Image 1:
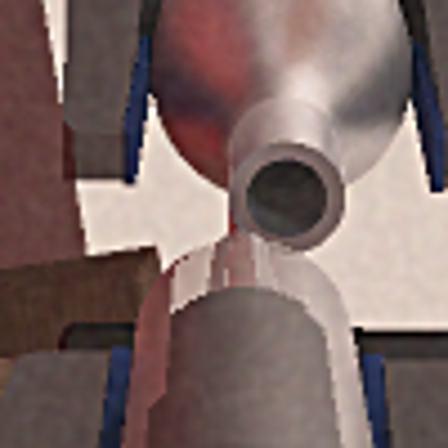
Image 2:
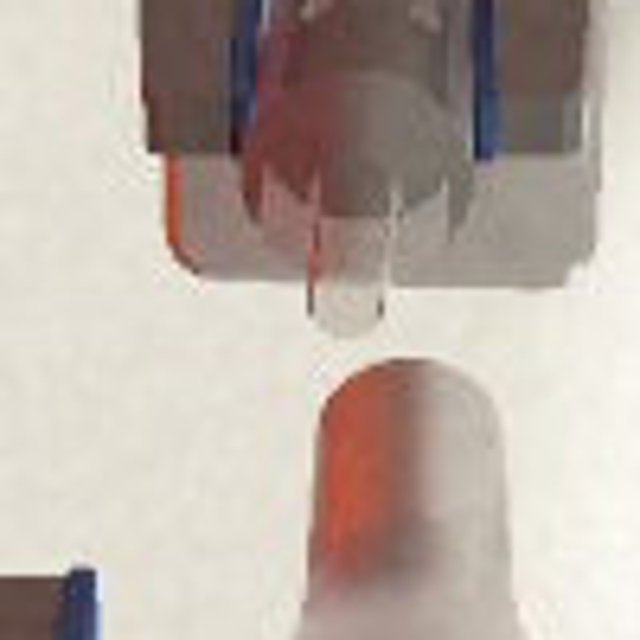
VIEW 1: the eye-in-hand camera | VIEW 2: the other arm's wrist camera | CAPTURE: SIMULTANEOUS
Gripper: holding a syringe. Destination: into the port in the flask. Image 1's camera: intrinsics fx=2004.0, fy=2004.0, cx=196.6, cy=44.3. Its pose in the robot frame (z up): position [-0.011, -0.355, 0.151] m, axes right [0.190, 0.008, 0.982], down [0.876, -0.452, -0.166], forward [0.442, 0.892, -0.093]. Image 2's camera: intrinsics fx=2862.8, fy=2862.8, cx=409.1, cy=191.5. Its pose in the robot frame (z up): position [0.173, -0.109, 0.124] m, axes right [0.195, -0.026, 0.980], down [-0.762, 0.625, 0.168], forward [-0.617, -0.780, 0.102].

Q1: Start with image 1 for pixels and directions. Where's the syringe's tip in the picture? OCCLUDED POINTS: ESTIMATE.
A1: (241, 258)
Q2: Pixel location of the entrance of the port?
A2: (286, 198)
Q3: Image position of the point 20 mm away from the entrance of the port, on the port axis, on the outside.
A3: (290, 277)
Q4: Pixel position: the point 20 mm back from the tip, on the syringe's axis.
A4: (244, 356)
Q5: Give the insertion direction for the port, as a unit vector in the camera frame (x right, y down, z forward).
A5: [0.03, -0.21, 0.98]
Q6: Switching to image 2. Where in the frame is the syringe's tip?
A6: (345, 304)
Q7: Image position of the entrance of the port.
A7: (409, 442)
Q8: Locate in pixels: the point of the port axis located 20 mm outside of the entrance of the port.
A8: (409, 271)
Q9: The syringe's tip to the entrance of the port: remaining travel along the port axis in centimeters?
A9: 1.56 cm
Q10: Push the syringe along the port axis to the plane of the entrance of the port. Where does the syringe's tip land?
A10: (339, 440)
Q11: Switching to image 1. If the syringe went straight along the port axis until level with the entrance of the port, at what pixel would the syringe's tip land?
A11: (243, 198)
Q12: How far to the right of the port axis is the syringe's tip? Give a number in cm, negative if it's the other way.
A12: -0.36
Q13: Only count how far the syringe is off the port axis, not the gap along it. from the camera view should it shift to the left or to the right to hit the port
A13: to the right
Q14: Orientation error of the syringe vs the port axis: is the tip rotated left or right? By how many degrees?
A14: 1.1 degrees left
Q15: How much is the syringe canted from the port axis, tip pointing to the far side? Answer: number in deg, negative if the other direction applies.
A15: -0.1
